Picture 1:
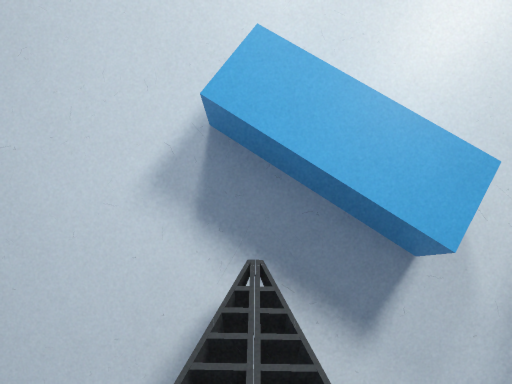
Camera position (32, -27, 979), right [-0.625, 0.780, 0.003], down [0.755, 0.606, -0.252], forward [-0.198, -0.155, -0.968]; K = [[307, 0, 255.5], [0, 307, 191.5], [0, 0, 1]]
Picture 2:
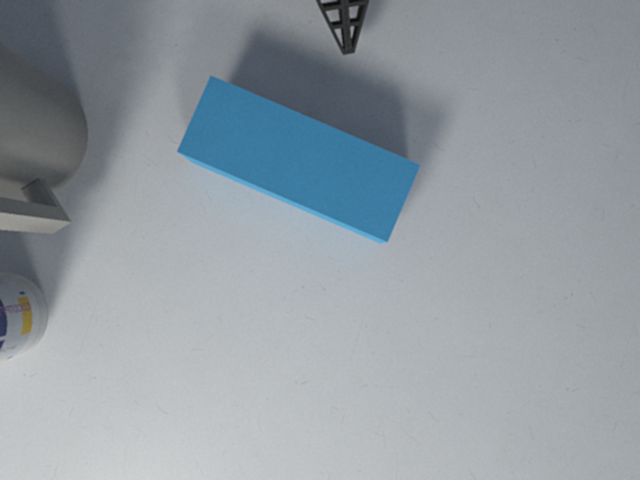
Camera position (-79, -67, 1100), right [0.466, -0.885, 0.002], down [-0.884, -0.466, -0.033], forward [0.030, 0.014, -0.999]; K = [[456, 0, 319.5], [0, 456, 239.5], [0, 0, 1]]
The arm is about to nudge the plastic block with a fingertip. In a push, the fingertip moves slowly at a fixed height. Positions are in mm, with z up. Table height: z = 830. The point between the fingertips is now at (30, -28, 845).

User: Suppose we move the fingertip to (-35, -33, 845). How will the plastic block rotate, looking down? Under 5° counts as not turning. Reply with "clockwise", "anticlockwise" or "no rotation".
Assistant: no rotation
